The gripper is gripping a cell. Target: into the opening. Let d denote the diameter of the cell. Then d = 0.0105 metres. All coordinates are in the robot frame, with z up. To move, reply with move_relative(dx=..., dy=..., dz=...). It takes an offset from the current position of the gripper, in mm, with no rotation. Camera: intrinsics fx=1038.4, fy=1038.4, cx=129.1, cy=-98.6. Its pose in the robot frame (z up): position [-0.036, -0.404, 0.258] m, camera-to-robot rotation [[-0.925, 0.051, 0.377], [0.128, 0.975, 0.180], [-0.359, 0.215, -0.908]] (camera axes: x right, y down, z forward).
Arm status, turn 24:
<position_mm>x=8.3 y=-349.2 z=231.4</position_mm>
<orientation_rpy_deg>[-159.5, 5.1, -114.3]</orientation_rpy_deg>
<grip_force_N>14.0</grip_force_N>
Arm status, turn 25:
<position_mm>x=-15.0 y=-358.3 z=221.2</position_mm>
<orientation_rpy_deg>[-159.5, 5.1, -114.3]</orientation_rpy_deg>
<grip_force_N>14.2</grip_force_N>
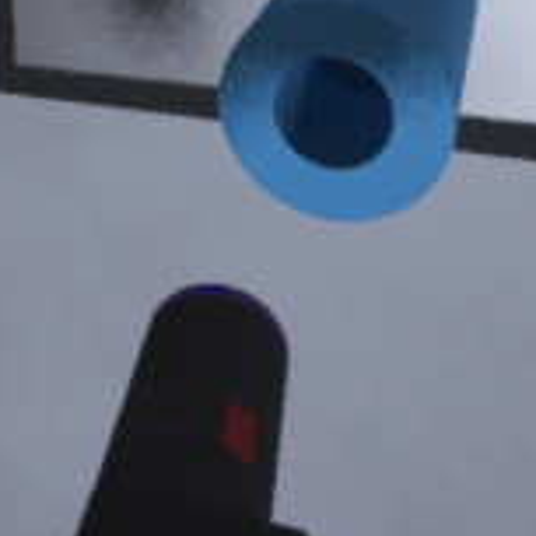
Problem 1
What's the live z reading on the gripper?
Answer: 221.2 mm
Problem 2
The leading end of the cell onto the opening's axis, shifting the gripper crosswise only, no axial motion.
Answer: move_relative(dx=-0.8, dy=-0.2, dz=0.0)
